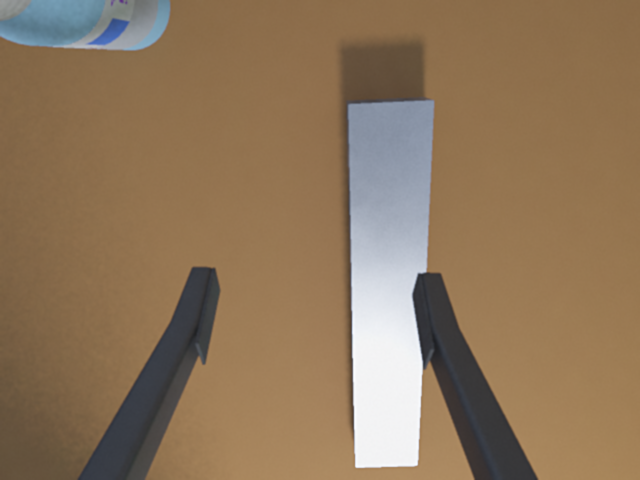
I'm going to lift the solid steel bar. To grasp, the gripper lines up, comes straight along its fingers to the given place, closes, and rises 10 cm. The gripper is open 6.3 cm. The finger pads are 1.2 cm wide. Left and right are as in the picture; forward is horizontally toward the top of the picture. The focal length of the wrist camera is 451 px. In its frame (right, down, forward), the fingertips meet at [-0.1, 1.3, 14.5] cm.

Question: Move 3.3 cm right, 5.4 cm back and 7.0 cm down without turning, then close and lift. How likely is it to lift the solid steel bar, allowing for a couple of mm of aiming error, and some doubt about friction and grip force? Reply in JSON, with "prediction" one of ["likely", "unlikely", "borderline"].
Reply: {"prediction": "borderline"}

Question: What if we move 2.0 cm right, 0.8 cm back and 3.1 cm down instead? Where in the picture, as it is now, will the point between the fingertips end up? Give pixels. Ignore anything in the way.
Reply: [369, 265]

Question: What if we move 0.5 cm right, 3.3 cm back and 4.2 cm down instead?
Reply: [328, 304]

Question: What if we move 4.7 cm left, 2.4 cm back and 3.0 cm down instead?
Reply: [202, 299]
